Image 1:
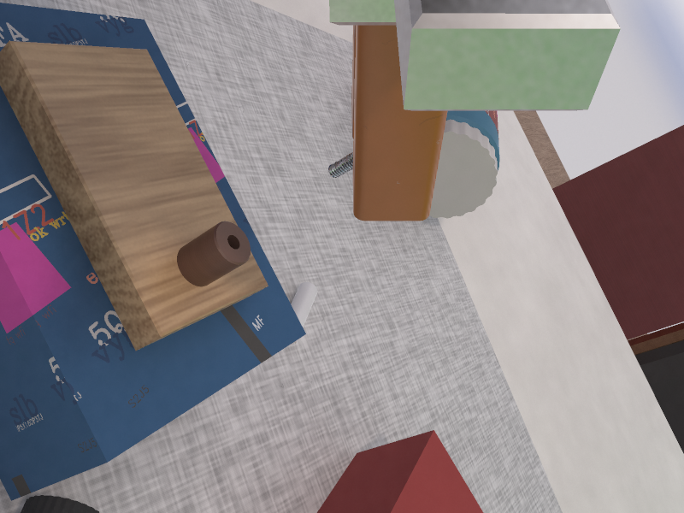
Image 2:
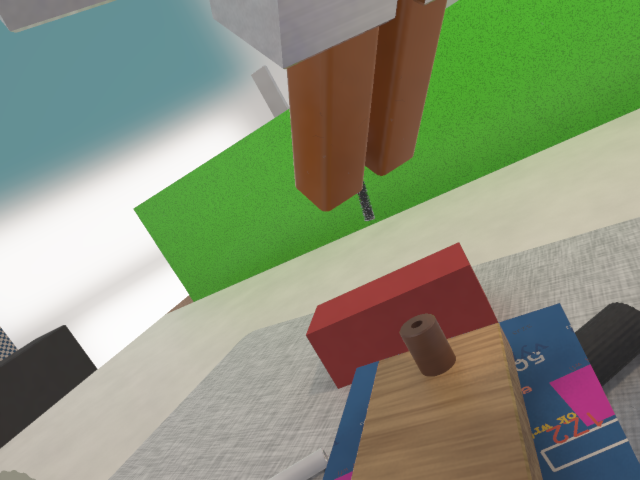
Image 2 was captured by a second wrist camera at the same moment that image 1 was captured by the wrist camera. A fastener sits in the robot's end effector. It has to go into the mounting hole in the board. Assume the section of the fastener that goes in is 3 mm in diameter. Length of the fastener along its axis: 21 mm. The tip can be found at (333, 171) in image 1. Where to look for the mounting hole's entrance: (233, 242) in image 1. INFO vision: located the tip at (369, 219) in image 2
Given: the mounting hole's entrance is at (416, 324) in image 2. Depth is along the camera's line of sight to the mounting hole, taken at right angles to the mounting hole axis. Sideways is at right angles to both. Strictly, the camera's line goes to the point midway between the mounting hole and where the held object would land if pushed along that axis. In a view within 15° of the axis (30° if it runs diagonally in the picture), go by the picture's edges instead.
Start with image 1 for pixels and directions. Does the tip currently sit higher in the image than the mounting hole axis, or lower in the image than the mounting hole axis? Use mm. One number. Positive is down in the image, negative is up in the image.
-1.5

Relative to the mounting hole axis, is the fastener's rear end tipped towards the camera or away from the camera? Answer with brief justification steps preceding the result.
Tip at (333, 171)
10 mm back along its center line: (368, 151)
If it were straight, that would be at (372, 146)
The difference has a component of 4.7 px towards the camera
At about 2.26 px/mm, that's 4.7 / 2.26 = 2.1 mm
Its rear end leans asin(2.1 / 10) = 12° that way, so its tip points away from the camera
Answer: towards

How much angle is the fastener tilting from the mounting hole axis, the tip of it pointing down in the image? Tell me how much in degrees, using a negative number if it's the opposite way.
-2

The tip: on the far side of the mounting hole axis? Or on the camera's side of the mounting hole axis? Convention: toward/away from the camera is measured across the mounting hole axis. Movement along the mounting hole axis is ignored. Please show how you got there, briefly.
Image 1: tip at (333, 171), mounting hole at (233, 242)
Image 2: tip at (369, 219), mounting hole at (416, 324)
Let g be the gap along the axis, d the offset away from image 1's camera, and s the offset downward in image 1
s ≈ -1.5 mm
In image 1 it looks 24.0 mm out along the axis: 0.77 g + 0.64 d = 24.0
In image 2 it looks 2.3 mm across the axis (right is positive): -0.99 d + 0.15 s = 2.3
Solving: g = 33.3 mm, d = -2.6 mm
Answer: camera's side
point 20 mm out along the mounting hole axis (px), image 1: (295, 203)
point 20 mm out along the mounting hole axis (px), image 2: (384, 264)
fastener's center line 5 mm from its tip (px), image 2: (364, 201)
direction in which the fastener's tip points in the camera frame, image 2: [0.29, 0.94, 0.20]
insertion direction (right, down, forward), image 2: [0.48, 0.85, 0.19]
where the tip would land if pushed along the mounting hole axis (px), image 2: (425, 323)
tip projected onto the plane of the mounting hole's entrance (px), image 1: (223, 240)

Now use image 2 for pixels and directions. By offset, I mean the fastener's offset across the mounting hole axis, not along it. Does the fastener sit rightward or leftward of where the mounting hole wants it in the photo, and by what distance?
Rightward, 2.3 mm

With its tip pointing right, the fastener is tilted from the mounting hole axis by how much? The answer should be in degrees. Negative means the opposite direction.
-12

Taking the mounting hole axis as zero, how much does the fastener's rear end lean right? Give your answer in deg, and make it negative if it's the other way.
12
